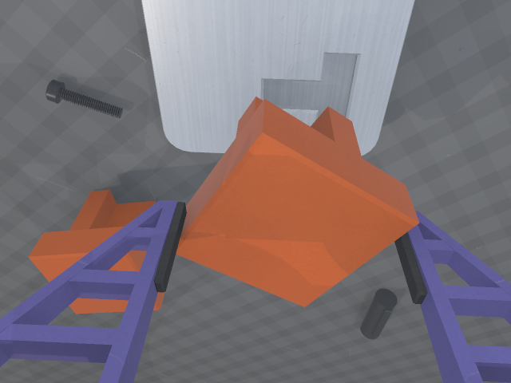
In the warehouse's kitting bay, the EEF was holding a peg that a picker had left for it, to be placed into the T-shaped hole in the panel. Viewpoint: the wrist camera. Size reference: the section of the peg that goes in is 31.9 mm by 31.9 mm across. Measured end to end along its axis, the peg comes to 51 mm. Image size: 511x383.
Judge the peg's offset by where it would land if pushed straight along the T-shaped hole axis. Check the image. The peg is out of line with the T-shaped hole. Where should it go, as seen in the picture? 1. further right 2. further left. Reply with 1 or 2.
1

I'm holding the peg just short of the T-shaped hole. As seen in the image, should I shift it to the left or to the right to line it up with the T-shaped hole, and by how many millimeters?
To the right, 8.1 mm

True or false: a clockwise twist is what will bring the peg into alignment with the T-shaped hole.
False

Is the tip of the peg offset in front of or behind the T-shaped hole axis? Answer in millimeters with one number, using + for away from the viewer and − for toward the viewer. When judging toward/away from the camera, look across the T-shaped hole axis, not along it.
+3.2

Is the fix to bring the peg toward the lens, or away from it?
Toward the lens, 3.2 mm.
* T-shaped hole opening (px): [306, 97]
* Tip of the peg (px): [286, 130]
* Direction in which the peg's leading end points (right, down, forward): [0.04, -0.65, 0.76]
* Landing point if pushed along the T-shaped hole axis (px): [285, 106]
